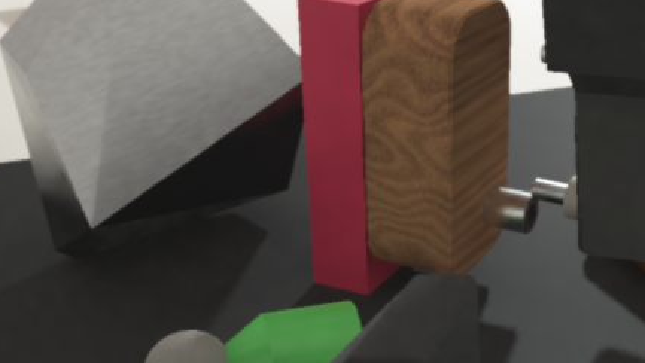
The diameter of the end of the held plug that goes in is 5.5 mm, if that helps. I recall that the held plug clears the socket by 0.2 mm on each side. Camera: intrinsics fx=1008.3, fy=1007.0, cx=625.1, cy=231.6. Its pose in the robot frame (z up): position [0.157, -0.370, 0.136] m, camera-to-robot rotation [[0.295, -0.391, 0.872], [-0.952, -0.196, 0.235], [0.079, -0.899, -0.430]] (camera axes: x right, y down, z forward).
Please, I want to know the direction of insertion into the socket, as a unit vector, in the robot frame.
[0.00, 1.00, 0.00]

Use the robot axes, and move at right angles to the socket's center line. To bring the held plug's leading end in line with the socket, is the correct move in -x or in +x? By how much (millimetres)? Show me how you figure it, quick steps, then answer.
Move down in the image ≈ 6.9 mm, along [-0.43, 0.00, -0.90]
Move away from the camera ≈ 3.5 mm, along [0.90, 0.00, -0.43]
x: 6.9 × -0.43 + 3.5 × 0.9 = 0.2 mm
Final answer: 0.2 mm +x

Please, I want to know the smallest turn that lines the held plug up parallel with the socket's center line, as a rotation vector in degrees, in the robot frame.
[0, 0, 3]

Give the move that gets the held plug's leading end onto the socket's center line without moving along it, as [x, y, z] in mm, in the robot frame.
[0.2, 0.0, -7.7]

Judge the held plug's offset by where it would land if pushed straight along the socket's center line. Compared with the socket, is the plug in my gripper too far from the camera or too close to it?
It's too close to the camera.

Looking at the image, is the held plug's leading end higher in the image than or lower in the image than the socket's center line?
Higher
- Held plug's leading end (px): (533, 188)
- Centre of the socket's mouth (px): (531, 214)
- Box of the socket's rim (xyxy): [527, 203, 535, 224]
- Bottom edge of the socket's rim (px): (529, 224)
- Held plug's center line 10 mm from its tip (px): (567, 196)
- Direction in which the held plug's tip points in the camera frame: [-0.93, -0.22, 0.28]
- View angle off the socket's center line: 71 degrees

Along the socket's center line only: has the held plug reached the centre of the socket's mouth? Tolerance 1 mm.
Yes
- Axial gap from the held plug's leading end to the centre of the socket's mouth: 0.3 mm
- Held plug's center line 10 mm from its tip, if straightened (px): (568, 195)
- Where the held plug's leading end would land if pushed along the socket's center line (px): (532, 188)
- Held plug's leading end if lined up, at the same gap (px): (532, 214)
